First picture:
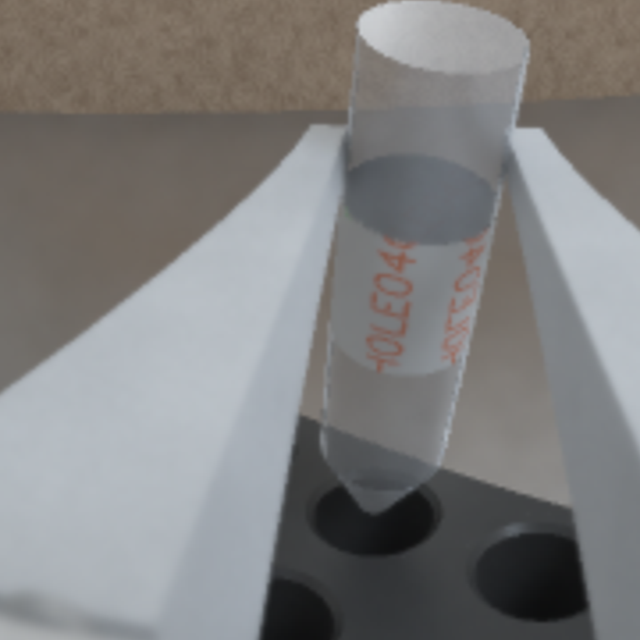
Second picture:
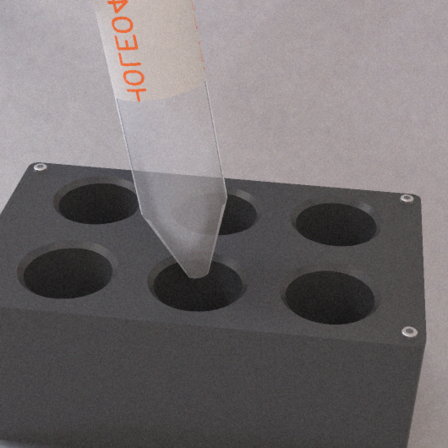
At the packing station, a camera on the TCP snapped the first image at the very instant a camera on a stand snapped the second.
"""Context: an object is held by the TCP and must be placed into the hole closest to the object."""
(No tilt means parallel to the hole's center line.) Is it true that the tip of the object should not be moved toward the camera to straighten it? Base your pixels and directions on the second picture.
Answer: Yes
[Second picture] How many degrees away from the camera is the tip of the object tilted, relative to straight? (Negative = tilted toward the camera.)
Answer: -10°
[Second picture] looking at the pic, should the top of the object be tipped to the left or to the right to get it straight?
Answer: right
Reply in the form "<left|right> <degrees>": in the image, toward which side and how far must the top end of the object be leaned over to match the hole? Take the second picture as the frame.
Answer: right 10
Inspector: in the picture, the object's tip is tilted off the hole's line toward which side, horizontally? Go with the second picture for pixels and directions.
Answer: Right
